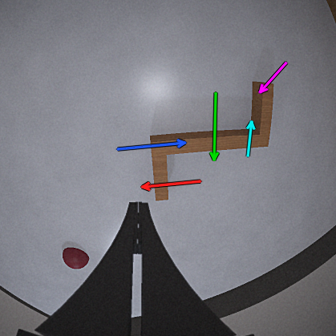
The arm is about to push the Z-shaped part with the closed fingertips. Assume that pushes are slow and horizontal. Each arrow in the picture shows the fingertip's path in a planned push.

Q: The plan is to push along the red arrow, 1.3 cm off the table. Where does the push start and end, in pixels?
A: From (200, 181) to (142, 186)

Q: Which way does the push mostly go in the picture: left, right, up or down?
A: left

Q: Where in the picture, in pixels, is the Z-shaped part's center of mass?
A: (213, 140)

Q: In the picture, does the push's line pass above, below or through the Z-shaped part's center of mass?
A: Below it

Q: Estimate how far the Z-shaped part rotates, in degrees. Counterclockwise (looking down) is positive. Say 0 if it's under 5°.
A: -11
